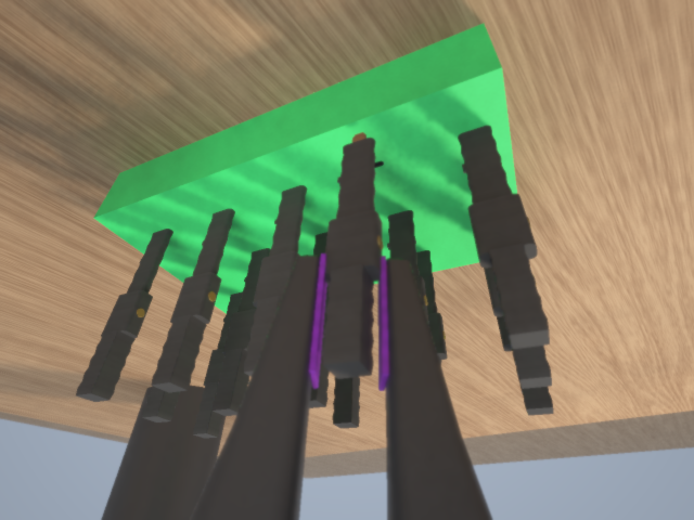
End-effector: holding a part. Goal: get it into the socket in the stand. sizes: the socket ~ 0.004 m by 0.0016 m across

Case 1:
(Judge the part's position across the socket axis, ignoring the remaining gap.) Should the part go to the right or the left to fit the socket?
It should go to the right.

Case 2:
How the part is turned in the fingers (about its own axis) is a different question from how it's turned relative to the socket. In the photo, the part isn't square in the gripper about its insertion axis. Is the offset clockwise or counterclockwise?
Counterclockwise

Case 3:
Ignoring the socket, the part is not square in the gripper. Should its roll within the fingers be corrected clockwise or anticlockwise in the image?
Clockwise

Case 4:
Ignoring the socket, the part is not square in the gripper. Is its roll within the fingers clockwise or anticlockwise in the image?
Anticlockwise

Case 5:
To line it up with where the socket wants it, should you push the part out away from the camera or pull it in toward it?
Push out

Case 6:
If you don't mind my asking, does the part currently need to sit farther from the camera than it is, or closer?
farther
